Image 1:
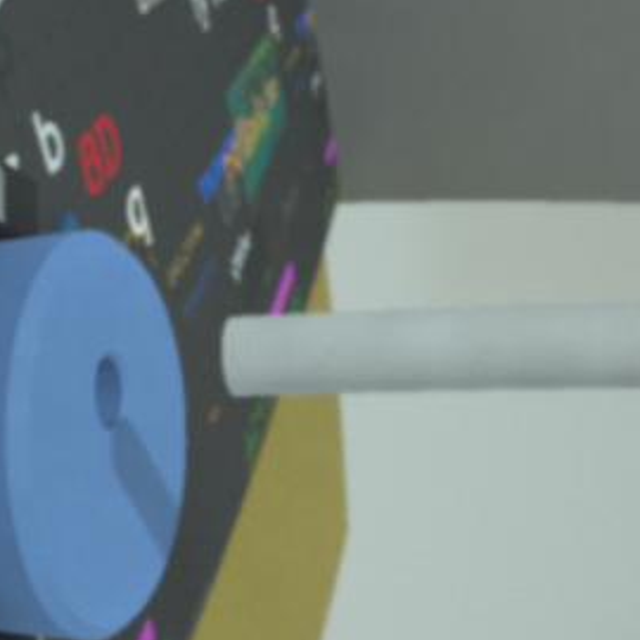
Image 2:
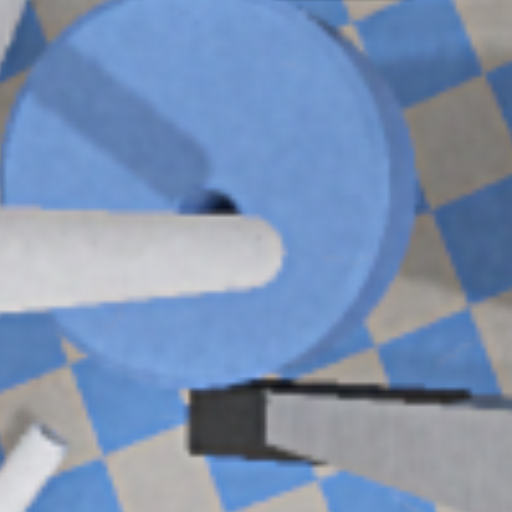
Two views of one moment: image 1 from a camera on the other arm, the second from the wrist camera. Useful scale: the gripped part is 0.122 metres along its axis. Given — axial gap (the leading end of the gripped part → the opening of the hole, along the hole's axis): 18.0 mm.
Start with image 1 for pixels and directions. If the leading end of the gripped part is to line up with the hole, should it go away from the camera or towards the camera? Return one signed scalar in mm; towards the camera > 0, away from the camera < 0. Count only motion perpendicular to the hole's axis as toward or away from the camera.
-10
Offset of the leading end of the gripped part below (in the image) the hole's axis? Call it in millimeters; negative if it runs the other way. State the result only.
-4
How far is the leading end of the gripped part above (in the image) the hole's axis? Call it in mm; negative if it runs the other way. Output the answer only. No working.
+4
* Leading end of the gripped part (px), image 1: (233, 356)
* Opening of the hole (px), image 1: (112, 393)
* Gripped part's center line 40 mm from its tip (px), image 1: (632, 345)
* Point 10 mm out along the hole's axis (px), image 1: (192, 390)
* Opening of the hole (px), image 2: (205, 225)
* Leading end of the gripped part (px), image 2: (248, 252)
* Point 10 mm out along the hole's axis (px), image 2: (182, 224)
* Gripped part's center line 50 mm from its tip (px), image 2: (105, 256)
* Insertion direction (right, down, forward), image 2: [0.47, 0.02, 0.88]
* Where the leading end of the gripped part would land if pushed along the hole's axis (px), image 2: (285, 251)
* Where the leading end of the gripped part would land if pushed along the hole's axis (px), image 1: (75, 363)
